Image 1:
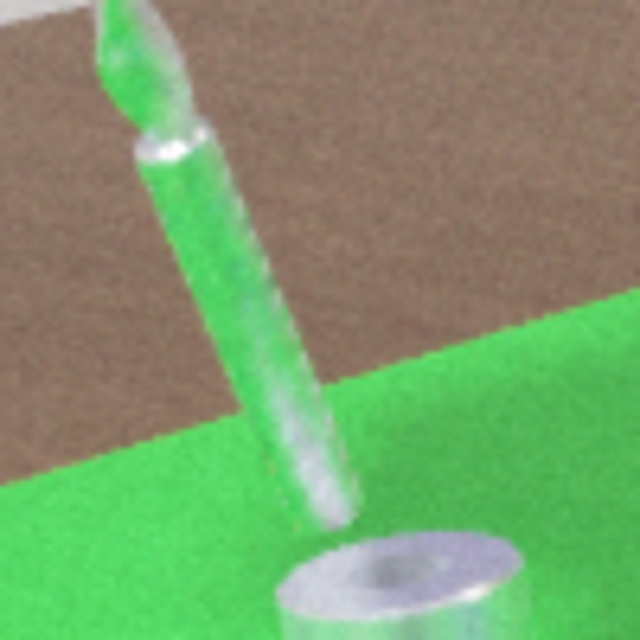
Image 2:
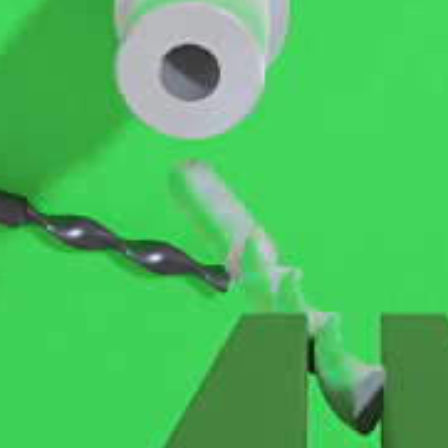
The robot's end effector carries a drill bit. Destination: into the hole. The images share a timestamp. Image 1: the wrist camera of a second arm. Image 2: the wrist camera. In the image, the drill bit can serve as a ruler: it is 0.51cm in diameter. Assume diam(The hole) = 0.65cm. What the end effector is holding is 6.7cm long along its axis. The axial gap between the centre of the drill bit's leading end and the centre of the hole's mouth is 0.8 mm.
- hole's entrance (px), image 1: x=399, y=570
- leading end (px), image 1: x=330, y=516
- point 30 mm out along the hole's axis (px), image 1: x=327, y=107
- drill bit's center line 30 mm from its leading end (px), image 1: x=169, y=132
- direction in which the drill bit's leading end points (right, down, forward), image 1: [0.27, 0.82, 0.51]
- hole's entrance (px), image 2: x=189, y=72
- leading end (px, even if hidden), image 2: x=189, y=181
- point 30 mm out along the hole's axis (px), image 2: x=164, y=197
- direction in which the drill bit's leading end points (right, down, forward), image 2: [-0.27, -0.10, 0.96]
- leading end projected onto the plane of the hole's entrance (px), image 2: x=190, y=177
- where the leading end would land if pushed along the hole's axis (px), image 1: x=332, y=528
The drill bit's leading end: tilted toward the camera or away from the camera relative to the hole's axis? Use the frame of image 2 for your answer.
away
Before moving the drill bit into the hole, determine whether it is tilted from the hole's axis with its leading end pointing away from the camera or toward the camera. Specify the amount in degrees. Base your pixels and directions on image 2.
away, 13°
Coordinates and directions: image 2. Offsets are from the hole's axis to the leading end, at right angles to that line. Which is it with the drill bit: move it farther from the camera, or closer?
Move it closer to the camera, 11.8 mm.
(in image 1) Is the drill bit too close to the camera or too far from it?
Too far
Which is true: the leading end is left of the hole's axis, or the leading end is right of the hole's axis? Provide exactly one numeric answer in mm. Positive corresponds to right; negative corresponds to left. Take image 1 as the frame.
-3.8
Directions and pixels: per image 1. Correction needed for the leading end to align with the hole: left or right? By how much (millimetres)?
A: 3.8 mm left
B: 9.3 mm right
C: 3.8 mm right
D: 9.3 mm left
C
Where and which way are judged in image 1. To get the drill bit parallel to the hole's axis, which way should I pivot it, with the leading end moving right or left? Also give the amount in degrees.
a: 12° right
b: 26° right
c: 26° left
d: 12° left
d
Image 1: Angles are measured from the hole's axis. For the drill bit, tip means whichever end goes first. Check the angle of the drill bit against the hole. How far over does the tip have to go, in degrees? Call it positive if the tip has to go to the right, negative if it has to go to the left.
-12°
